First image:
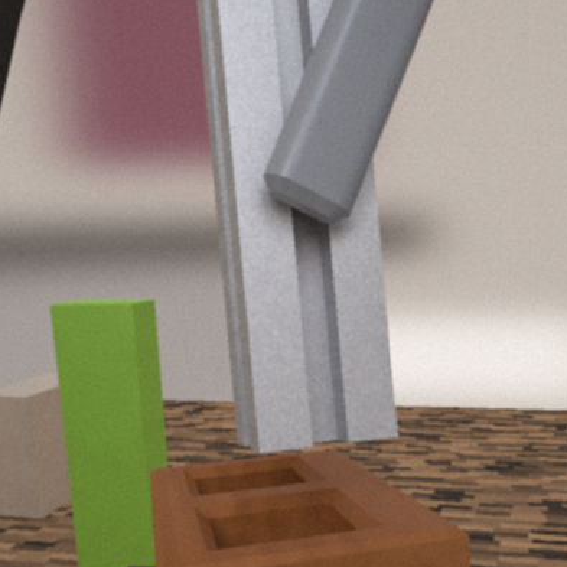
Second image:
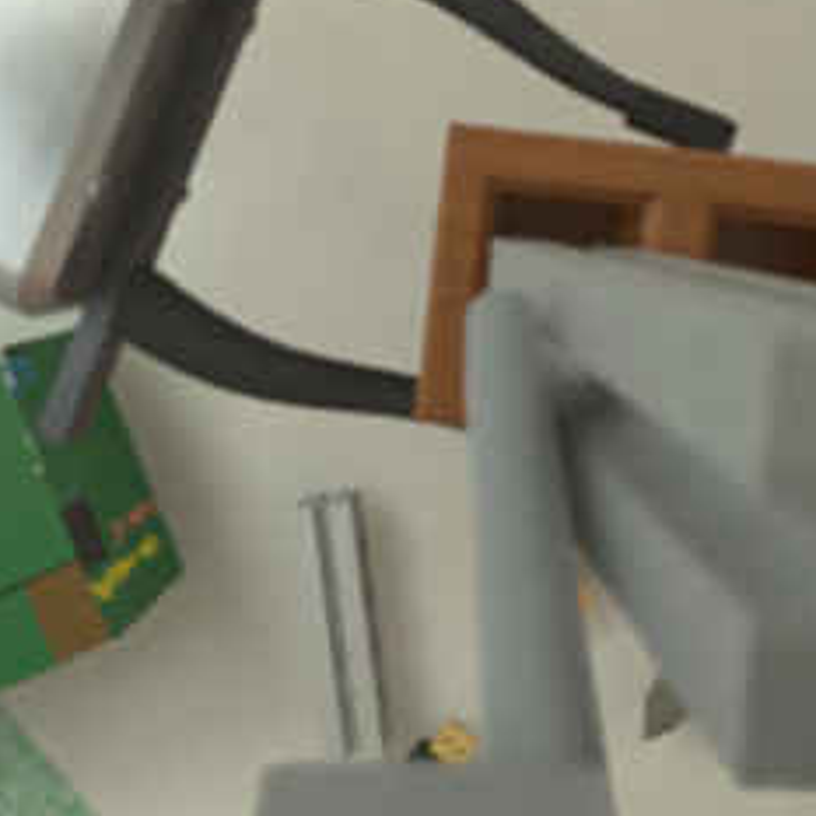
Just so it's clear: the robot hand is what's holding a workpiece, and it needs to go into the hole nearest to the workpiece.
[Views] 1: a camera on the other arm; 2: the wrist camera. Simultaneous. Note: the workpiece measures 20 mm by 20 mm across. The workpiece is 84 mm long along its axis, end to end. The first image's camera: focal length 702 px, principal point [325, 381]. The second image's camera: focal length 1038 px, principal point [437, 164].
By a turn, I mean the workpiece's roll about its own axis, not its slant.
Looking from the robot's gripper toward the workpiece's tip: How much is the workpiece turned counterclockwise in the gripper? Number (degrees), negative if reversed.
-5

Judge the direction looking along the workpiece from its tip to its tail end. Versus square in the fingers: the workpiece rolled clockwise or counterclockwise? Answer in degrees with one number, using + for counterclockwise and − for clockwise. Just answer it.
5

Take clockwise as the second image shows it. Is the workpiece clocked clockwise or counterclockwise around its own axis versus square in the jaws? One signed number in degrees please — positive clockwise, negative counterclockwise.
5

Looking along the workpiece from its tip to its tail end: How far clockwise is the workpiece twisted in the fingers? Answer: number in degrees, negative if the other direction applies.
-5
